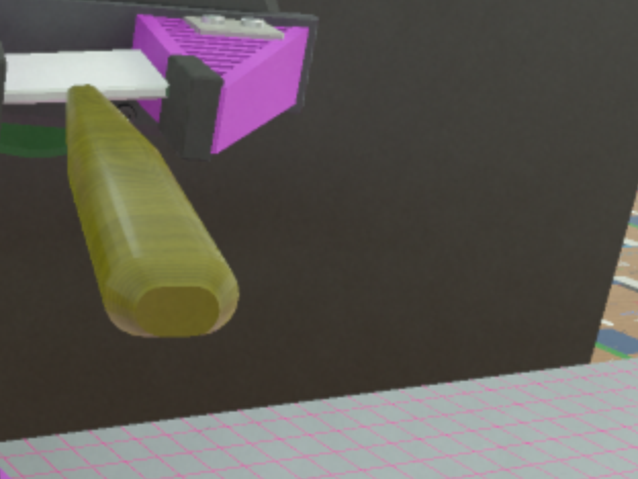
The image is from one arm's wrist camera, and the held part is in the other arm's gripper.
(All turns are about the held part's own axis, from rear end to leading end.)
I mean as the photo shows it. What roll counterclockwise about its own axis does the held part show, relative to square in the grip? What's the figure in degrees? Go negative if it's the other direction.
7.0
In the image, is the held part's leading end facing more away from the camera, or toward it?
toward
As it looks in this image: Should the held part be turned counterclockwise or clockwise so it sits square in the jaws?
clockwise
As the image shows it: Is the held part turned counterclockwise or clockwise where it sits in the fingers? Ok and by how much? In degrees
counterclockwise, 7.0°
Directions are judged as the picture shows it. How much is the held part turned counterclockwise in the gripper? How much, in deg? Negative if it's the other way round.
7.0
